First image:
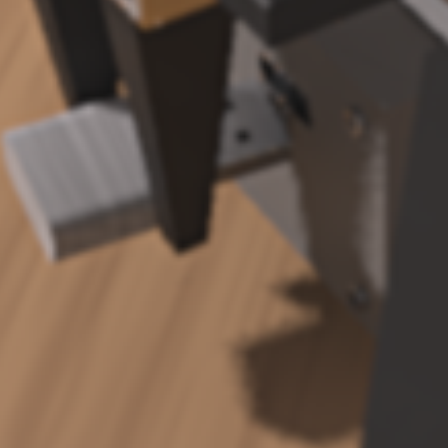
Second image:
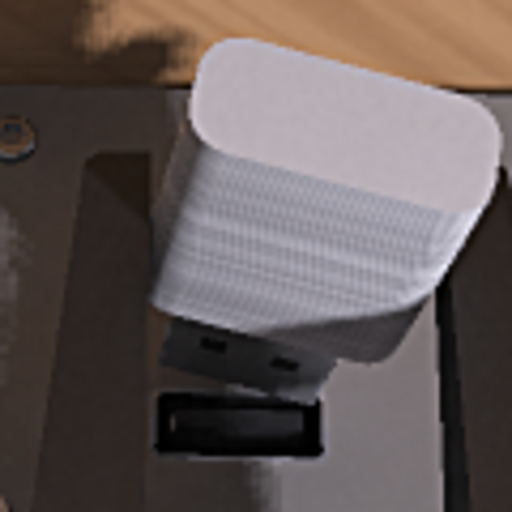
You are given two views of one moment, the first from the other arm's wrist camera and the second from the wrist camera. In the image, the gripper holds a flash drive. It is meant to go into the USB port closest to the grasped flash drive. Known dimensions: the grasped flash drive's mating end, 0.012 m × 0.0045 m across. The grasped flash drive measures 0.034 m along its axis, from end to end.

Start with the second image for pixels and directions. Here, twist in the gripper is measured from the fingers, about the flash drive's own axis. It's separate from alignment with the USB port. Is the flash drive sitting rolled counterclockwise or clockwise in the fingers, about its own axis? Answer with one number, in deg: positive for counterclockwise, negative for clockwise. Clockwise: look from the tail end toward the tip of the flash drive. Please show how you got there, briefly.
Across its tip, its midline runs from (162, 339) to (318, 380)
Square in the fingers, that would run from (161, 353) to (319, 366)
So it's rolled about 11° clockwise
Final answer: -11

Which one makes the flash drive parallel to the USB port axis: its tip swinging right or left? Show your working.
Tip at (240, 359)
30 mm back along its center line: (331, 157)
If it were straight, that would be at (264, 154)
The difference has a component of 66.6 px right
At about 16.45 px/mm, that's 66.6 / 16.45 = 4.0 mm
Its tail end leans asin(4.0 / 30) = 8° that way, so its tip points left
Final answer: Right

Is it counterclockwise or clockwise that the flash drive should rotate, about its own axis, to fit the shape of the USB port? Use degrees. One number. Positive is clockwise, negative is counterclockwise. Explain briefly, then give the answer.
Across its tip, its midline runs from (162, 339) to (318, 380)
Matched to the USB port, that would run from (161, 353) to (319, 366)
So it's rolled about 11° clockwise
Final answer: -11

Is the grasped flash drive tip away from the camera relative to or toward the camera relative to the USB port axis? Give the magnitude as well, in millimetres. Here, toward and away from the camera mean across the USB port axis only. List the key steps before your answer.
The second image: tip at (240, 359), USB port at (238, 425)
The first image: tip at (274, 118), USB port at (284, 88)
Let g be the gap along the axis, d the offset away from the second image's camera, and s the offset to the right in the second image
s ≈ -0.5 mm
In the second image it looks 4.8 mm out along the axis: 0.39 g + 0.92 d = 4.8
In the first image it looks 2.8 mm out along the axis: 0.93 g + 0.3 d + 0.23 s = 2.8
Solving: g = 1.7 mm, d = 4.5 mm
Final answer: Away, 4.5 mm
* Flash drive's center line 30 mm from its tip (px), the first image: (57, 188)
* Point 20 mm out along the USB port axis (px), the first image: (150, 146)
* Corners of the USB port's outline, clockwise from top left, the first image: (259, 49), (309, 100), (310, 128), (260, 77)
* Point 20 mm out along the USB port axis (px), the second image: (253, 306)
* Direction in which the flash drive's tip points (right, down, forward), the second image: [-0.13, 0.50, 0.86]
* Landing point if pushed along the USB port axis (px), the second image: (239, 369)
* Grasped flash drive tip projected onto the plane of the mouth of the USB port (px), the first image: (285, 113)
